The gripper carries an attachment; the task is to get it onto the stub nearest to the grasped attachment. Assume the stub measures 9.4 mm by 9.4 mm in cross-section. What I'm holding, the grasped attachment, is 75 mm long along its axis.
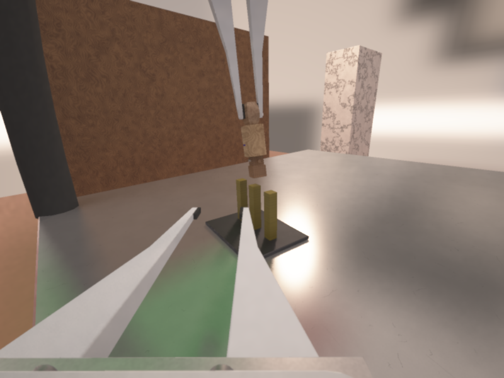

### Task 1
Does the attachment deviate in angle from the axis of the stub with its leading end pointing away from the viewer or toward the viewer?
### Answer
Toward
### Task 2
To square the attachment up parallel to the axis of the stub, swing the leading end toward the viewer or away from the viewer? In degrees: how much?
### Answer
6° away
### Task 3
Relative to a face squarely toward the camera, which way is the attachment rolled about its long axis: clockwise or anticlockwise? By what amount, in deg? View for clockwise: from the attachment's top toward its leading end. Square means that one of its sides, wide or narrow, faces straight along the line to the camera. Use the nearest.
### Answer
Hard to tell from this view: probably between 7° anticlockwise and 40° anticlockwise. I'd look again from closer, or from another side.
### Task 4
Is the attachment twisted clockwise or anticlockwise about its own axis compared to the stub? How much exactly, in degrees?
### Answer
Unclear from this view: somewhere between 28° clockwise and 5° anticlockwise. A closer look or another angle would help.
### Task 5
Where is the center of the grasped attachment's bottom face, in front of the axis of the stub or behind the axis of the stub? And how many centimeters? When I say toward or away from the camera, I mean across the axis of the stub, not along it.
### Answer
Unclear from this view: somewhere between 0.10 cm in front and 1.40 cm behind. A closer look or another angle would help.
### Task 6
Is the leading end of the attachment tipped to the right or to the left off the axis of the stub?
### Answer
Right
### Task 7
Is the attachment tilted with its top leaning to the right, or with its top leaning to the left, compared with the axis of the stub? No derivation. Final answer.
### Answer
Left
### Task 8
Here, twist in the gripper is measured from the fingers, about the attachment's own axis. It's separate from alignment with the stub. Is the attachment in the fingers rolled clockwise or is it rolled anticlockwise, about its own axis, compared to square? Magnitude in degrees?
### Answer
Unclear from this view: probably between 28° clockwise and 5° anticlockwise. I'd look again from closer, or from another side.
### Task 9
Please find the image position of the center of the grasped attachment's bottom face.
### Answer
(258, 176)
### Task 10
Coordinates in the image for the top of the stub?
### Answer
(254, 185)
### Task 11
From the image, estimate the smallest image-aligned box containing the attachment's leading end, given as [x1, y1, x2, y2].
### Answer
[249, 174, 267, 178]
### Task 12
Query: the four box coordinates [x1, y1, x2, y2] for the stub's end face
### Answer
[248, 183, 260, 187]
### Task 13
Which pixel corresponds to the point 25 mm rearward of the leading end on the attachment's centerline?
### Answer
(255, 153)
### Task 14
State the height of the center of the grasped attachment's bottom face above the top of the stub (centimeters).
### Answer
0.92
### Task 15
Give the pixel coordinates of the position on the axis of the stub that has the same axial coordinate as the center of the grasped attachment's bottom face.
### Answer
(254, 177)
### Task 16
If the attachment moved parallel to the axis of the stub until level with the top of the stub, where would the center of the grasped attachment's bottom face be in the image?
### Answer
(258, 184)
